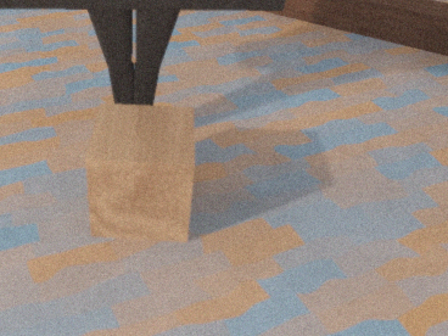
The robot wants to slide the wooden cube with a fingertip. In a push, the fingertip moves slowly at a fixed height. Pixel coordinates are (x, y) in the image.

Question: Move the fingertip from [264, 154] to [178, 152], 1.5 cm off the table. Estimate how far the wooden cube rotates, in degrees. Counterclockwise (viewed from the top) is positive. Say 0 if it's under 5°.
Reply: 22

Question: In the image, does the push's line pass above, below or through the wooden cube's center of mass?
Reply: Above it

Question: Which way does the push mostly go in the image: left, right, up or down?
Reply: left
